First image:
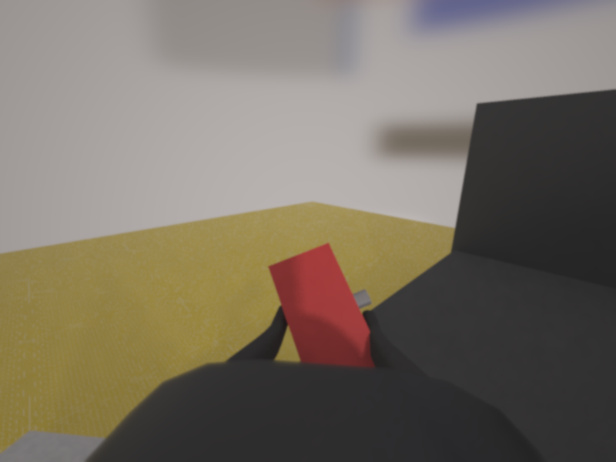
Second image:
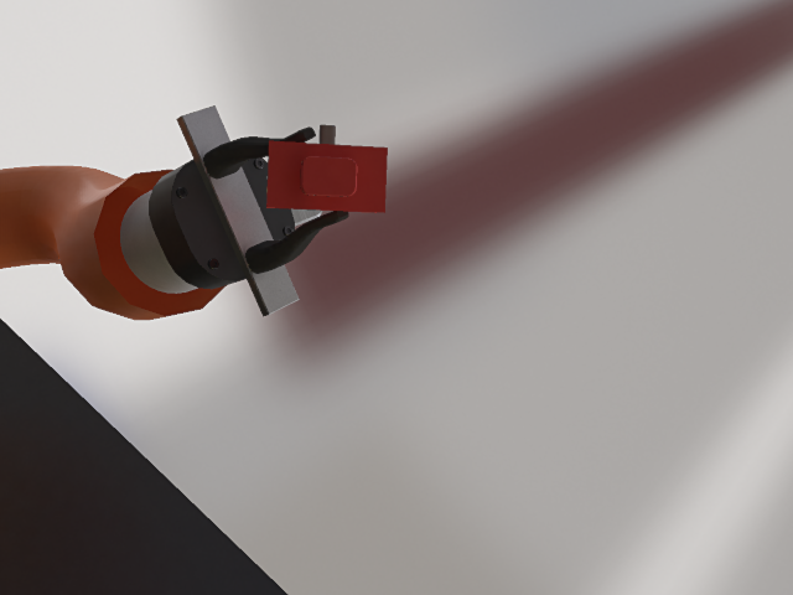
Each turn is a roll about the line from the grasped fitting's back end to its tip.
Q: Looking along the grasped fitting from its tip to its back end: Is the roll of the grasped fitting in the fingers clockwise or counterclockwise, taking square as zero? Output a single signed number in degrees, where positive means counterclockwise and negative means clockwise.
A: -25.2
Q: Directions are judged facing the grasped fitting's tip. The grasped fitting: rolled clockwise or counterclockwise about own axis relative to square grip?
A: clockwise
